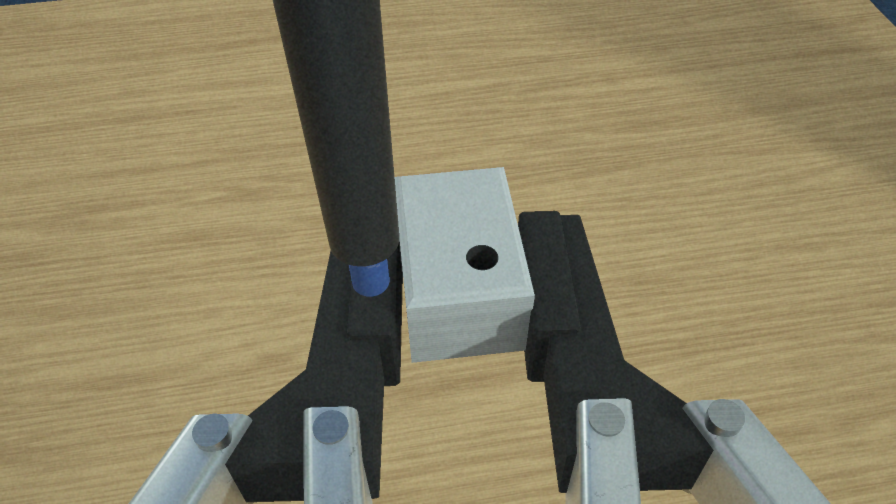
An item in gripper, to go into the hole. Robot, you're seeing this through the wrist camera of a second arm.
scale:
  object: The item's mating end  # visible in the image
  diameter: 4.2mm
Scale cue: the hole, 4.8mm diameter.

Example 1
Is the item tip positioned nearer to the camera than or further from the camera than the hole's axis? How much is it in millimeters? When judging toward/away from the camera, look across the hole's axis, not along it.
16.0 mm nearer

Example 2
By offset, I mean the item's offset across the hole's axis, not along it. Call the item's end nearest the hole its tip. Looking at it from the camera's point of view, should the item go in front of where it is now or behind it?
behind
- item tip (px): (371, 282)
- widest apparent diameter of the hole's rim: 33 px
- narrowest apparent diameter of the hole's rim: 25 px
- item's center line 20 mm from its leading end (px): (350, 152)
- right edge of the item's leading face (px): (389, 281)
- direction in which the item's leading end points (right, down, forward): [0.01, 0.63, 0.78]
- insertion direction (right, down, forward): [0.01, 0.63, 0.78]
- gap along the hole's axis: 16.4 mm
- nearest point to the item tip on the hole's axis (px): (485, 178)
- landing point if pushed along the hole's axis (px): (382, 356)
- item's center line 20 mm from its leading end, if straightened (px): (350, 152)
